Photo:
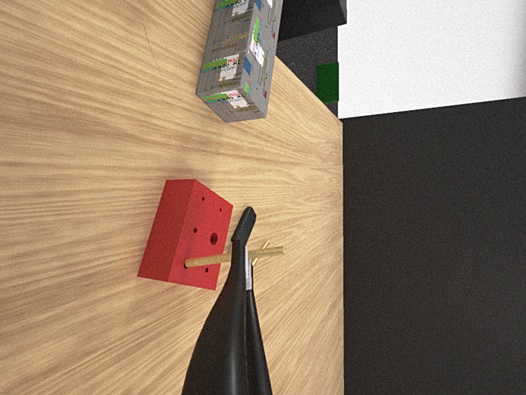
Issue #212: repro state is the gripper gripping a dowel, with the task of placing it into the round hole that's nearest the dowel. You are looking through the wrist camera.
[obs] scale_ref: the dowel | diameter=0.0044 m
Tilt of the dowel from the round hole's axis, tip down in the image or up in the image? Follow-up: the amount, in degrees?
Down, 14°
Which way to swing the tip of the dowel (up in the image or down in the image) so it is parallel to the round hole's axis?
Up
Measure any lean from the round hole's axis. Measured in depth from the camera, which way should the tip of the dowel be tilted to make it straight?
Away from the camera
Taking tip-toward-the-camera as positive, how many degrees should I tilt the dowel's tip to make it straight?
-11 degrees
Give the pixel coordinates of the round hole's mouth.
(186, 264)
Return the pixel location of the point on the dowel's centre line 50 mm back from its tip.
(275, 251)
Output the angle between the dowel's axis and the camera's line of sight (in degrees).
62°
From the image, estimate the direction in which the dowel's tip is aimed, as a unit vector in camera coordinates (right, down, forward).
[-0.96, 0.17, 0.21]
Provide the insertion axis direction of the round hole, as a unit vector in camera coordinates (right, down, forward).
[-0.90, 0.00, 0.44]
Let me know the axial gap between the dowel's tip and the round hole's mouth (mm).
1 mm
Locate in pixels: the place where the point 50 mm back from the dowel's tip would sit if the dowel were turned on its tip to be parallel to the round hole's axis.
(269, 274)
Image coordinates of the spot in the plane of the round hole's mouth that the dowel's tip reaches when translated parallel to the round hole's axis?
(185, 263)
